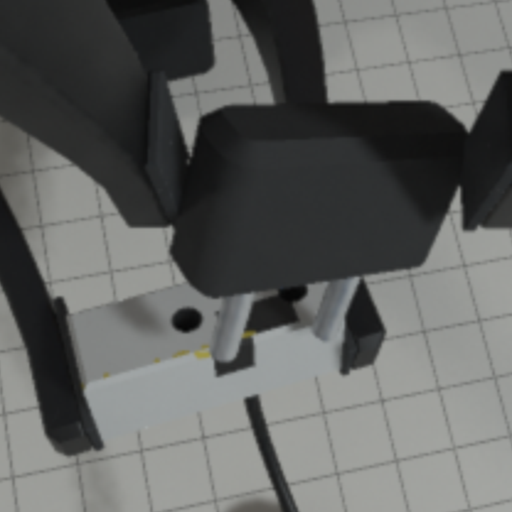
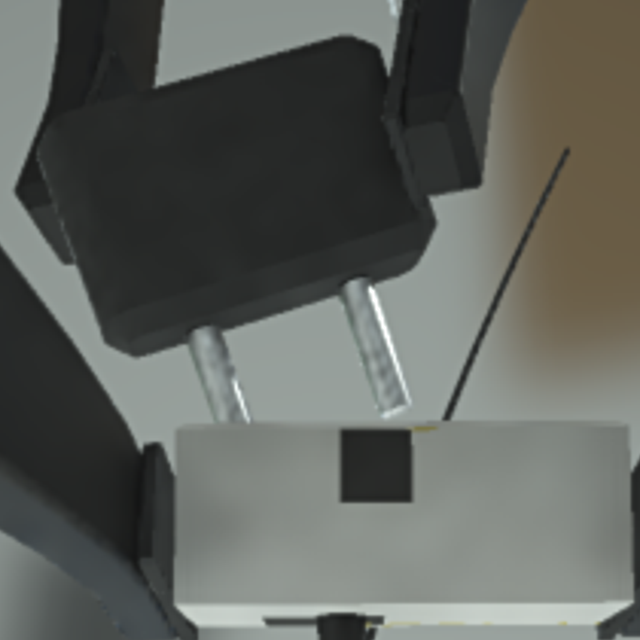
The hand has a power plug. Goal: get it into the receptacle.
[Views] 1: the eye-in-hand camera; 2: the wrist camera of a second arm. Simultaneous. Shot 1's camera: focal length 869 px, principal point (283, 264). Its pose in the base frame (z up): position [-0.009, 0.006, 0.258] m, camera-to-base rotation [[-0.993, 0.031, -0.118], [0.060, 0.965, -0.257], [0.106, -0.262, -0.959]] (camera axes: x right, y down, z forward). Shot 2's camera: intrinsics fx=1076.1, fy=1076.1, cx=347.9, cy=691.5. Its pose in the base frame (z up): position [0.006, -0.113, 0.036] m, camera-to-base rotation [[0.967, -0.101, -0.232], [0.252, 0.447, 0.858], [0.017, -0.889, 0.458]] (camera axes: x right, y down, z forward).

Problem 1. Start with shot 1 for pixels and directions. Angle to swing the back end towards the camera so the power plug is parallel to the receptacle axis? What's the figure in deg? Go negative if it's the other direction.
14
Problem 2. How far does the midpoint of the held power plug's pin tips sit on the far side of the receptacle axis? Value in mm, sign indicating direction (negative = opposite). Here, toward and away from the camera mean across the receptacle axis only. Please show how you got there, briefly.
Shot 1: tip at (274, 343), receptacle at (240, 304)
Shot 2: tip at (324, 438), receptacle at (340, 444)
Let g be the gap along the axis, d the offset away from shot 1's camera, and s the offset to the right in shot 1
s ≈ 5.2 mm
In shot 1 it looks -6.7 mm out along the axis: 0.57 g + 0.82 d - 0.02 s = -6.7
In shot 2 it looks 0.7 mm out along the axis: 0.96 g + 0.28 d - 0.08 s = 0.7
Solving: g = 4.4 mm, d = -11.1 mm
=> -11.1
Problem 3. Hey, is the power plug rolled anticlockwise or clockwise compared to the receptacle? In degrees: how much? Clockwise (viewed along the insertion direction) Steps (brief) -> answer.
Across its tip, its midline runs from (209, 356) to (333, 332)
Matched to the receptacle, that would run from (205, 348) to (337, 339)
So it's rolled about 8° anticlockwise
=> Anticlockwise, 8°
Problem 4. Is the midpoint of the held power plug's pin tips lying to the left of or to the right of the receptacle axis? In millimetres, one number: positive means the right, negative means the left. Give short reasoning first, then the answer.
Tip at (274, 343), receptacle at (240, 304)
Gap along the axis ≈ 4.4 mm
Pushed straight in, it lands at (274, 358)
Its miss has a component of 31.0 px to the right
Scale that way ≈ 5.96 px/mm
Offset = 31.0 / 5.96 = 5.2 mm
=> 5.2
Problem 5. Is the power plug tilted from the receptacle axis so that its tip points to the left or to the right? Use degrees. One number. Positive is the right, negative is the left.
-16
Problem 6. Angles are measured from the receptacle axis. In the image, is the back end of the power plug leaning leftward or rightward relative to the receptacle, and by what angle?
Rightward, 16°
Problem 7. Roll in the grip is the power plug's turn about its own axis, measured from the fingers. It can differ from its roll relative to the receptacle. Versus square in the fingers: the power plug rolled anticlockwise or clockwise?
Anticlockwise
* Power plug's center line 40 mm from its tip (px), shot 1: (347, 128)
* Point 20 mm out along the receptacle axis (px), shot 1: (234, 230)
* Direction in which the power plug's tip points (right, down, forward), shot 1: [-0.25, 0.77, 0.58]
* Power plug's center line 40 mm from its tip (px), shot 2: (208, 106)
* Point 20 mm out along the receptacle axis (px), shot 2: (339, 263)
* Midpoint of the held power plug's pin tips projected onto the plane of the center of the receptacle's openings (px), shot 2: (324, 475)
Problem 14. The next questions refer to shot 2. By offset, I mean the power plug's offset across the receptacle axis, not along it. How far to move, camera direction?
12.2 mm toward the camera.
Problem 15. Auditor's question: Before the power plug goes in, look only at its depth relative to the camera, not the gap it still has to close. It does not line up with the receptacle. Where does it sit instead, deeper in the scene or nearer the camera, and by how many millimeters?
Deeper in the scene, 12.2 mm
